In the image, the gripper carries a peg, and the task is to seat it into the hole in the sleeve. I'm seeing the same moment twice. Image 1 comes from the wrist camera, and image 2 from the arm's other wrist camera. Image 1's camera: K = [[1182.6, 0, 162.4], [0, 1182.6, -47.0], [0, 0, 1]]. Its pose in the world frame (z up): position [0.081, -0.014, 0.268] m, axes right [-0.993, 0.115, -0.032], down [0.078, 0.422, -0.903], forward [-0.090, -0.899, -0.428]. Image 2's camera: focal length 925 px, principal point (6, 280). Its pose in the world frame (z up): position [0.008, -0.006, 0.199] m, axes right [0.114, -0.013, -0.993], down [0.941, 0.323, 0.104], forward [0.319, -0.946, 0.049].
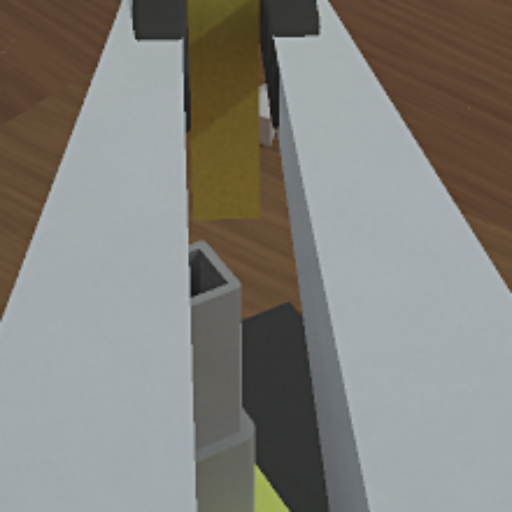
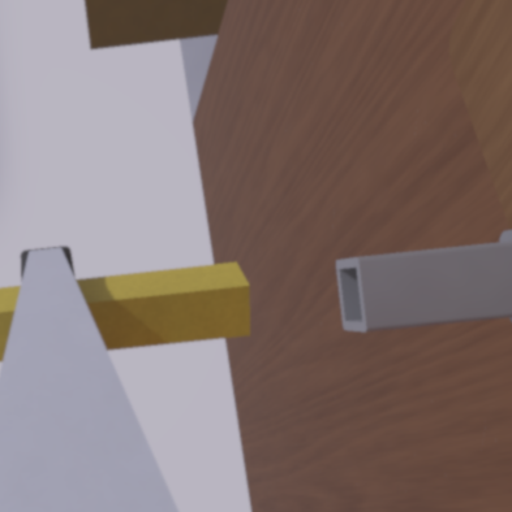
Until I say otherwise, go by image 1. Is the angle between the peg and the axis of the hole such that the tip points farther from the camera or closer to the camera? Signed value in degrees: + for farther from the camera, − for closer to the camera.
0
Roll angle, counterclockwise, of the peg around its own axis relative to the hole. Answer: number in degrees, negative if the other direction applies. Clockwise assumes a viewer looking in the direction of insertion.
-27
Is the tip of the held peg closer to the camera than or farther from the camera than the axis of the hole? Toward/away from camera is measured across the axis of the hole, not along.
Closer
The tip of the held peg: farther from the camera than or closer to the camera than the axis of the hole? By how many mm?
Closer, 7 mm
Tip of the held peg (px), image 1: (224, 198)
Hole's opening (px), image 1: (187, 275)
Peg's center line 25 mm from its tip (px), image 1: (222, 37)
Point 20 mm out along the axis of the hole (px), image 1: (184, 163)
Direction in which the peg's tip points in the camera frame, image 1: [0.04, 0.90, 0.43]
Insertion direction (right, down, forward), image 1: [0.03, 0.90, 0.43]
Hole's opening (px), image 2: (350, 294)
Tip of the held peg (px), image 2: (243, 298)
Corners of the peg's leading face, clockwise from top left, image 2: (236, 261), (249, 285), (250, 335), (237, 310)
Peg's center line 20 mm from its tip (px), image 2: (115, 311)
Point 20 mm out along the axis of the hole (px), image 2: (228, 307)
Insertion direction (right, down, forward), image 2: [0.99, -0.10, -0.05]
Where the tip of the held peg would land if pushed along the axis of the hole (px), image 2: (368, 285)
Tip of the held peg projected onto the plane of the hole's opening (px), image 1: (226, 309)
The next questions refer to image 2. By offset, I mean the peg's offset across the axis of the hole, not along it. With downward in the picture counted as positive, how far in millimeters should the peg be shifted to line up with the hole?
+1 mm
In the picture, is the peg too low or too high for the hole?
It's too high in the picture.
